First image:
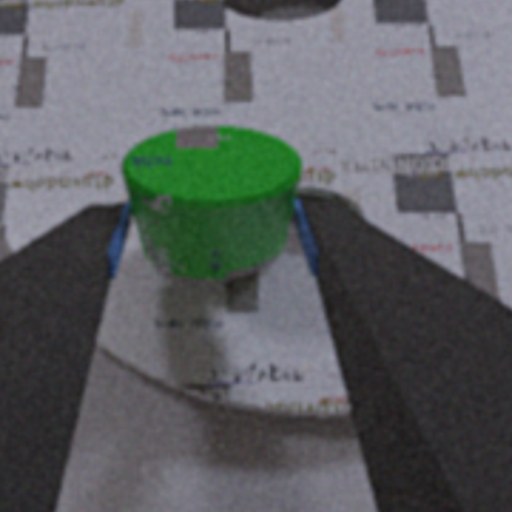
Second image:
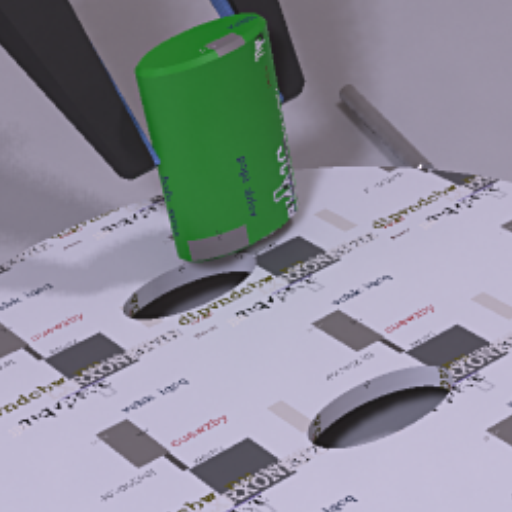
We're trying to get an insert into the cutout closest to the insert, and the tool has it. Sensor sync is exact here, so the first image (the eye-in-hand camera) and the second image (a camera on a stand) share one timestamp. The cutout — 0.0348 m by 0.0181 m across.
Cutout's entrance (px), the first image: (293, 219)
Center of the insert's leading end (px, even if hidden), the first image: (213, 246)
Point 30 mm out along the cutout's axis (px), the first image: (299, 167)
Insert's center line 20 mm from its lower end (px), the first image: (212, 216)
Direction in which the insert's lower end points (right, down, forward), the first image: [-0.01, 0.43, 0.90]
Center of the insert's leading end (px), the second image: (239, 232)
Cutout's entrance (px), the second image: (190, 285)
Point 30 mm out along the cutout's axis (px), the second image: (170, 166)
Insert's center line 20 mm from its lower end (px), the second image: (223, 155)
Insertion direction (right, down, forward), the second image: [0.11, 0.79, 0.60]
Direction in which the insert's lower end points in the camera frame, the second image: [0.16, 0.78, 0.60]
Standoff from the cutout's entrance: 3 mm
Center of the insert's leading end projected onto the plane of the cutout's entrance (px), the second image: (241, 241)
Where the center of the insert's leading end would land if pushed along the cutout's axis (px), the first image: (213, 249)

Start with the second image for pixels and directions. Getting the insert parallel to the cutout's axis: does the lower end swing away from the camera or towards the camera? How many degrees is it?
0 deg

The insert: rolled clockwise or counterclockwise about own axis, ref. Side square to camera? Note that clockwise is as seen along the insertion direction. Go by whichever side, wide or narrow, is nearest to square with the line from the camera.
Counterclockwise

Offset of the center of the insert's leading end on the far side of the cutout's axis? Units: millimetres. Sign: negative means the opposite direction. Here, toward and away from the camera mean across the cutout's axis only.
16

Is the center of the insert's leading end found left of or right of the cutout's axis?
Right

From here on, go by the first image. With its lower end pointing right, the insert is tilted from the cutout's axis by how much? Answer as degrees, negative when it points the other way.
-3

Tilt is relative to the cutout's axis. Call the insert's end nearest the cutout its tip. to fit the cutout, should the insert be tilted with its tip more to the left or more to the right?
right
